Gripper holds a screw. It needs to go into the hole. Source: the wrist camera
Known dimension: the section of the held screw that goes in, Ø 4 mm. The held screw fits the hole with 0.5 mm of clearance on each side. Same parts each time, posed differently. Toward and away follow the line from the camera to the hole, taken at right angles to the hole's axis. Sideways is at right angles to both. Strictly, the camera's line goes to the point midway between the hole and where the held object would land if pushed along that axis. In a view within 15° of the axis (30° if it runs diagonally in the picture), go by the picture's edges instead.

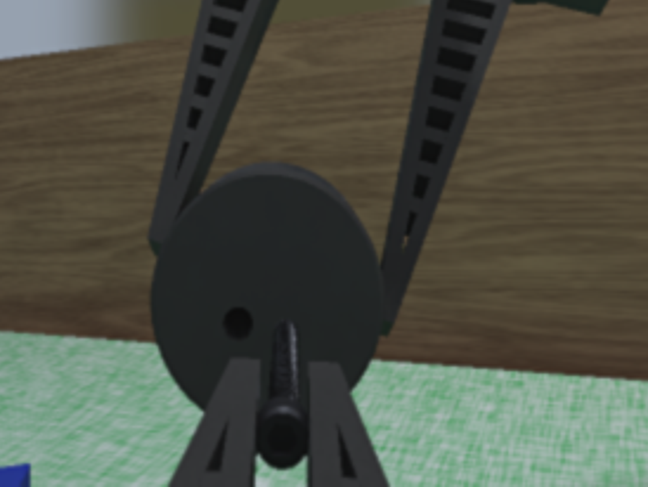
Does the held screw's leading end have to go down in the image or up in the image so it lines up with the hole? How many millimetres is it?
Up, 0.2 mm

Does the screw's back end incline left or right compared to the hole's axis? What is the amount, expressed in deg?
0 deg

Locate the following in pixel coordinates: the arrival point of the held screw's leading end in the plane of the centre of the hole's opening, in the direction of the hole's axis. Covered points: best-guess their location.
(286, 326)

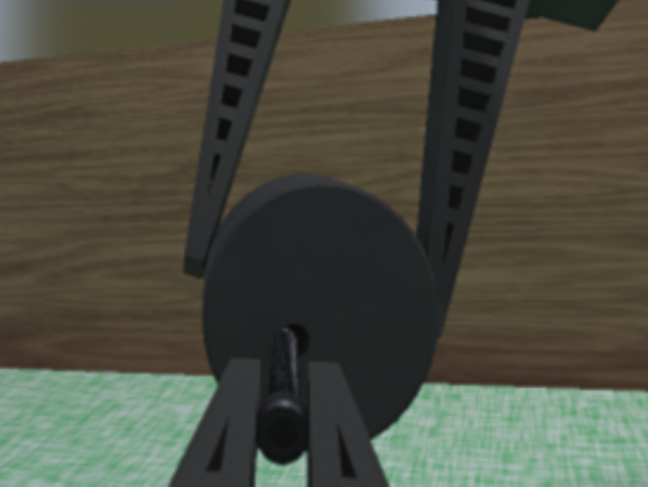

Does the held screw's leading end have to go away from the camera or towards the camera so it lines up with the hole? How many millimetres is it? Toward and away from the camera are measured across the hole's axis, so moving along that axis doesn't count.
Away, 0.7 mm

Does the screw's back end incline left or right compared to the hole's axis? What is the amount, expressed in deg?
Left, 7 deg

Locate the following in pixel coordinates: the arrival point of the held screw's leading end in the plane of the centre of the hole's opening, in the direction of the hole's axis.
(284, 341)

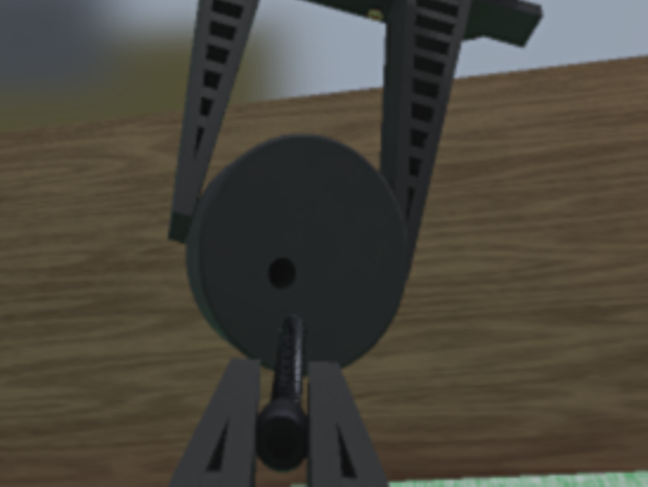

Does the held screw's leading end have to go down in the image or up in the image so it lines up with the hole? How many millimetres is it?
Up, 7.4 mm

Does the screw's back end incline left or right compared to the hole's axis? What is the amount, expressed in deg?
Left, 16 deg

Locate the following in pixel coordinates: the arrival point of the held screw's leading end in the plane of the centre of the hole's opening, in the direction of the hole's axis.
(281, 323)

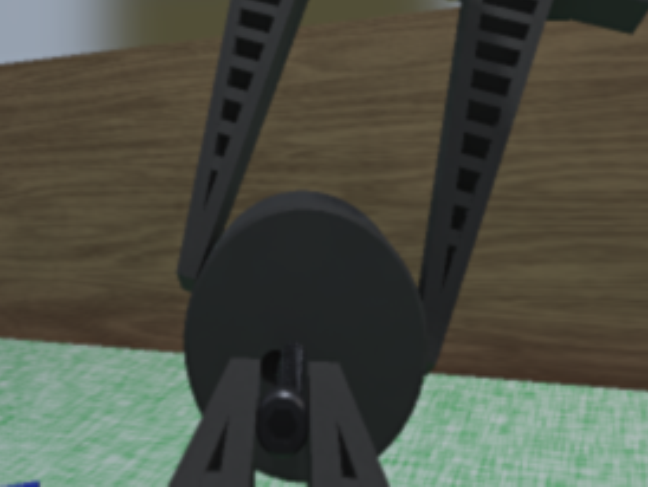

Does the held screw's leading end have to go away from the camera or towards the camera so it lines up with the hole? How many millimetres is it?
Away, 1.8 mm

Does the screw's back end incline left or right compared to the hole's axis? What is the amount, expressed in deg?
Left, 2 deg

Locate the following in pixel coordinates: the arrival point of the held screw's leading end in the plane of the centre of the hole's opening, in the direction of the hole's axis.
(293, 355)

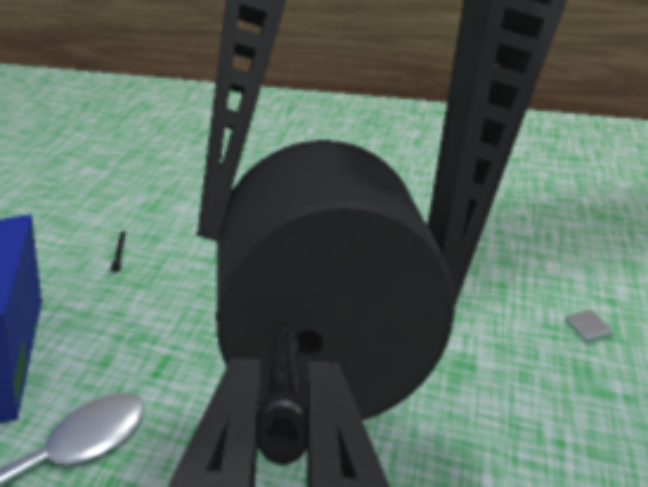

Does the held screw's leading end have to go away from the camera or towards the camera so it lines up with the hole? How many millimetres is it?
Away, 1.9 mm

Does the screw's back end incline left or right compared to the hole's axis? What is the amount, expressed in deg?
Left, 2 deg

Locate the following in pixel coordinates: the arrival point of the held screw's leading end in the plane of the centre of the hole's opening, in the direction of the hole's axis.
(284, 338)

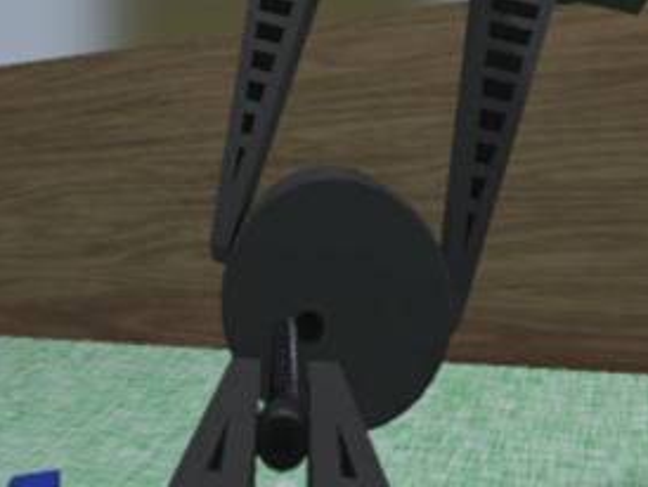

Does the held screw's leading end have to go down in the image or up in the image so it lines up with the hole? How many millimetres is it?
Down, 1.2 mm

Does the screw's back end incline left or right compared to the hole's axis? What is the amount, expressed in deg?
0 deg

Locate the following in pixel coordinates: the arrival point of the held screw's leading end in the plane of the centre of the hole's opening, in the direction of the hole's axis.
(286, 319)

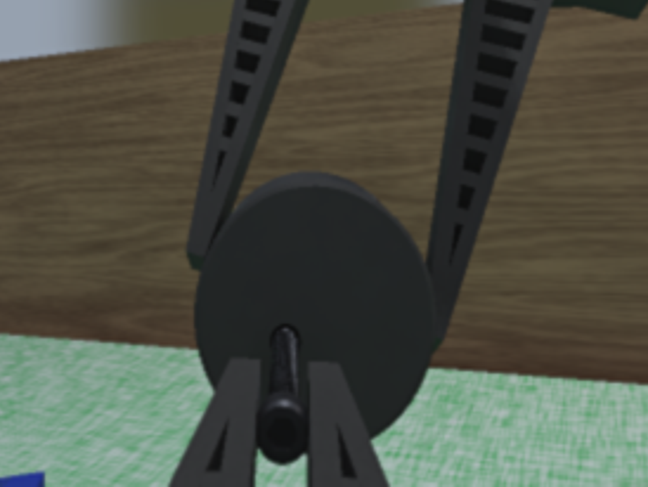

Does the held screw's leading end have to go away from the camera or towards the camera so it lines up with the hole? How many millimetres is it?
0.0 mm

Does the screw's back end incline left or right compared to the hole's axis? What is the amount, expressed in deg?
0 deg

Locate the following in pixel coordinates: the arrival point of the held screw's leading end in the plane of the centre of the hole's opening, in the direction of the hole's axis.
(285, 341)

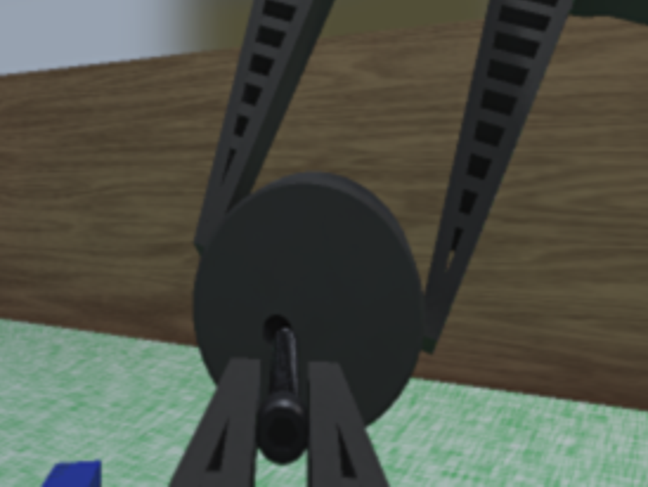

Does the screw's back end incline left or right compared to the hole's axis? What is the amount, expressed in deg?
Right, 6 deg

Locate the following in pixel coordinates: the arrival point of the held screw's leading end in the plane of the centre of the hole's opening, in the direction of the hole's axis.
(288, 333)
